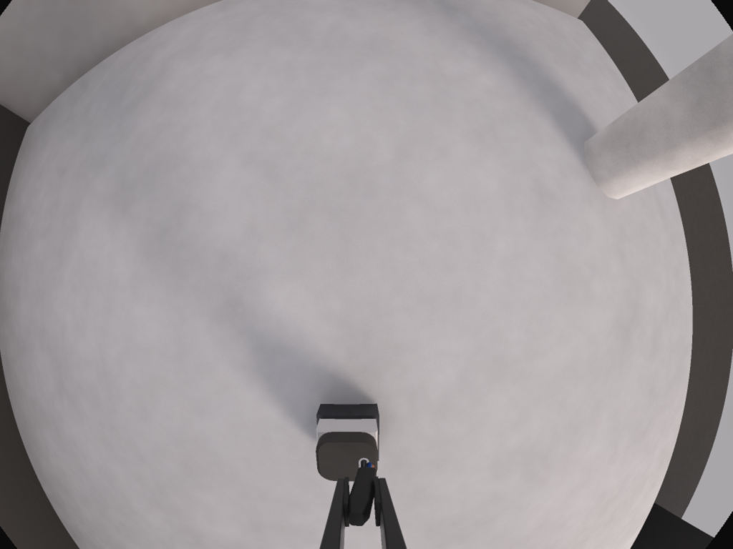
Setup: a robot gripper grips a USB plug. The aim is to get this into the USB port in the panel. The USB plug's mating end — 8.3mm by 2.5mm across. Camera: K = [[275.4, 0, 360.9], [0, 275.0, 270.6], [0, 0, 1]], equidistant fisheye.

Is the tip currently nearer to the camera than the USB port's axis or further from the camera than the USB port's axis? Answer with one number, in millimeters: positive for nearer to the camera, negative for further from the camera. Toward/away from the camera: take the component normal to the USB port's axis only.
+5.1
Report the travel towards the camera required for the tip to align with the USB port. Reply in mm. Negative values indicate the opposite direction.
-5.1
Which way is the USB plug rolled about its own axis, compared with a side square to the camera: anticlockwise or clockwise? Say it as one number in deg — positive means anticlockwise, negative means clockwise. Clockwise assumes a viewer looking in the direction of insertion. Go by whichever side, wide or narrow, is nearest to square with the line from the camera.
+10.5
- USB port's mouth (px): (363, 466)
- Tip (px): (369, 468)
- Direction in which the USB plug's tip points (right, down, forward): [0.16, 0.09, 0.98]
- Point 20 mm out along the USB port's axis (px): (364, 489)
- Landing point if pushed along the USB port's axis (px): (368, 458)
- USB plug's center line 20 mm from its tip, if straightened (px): (371, 494)
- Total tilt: 9.7°
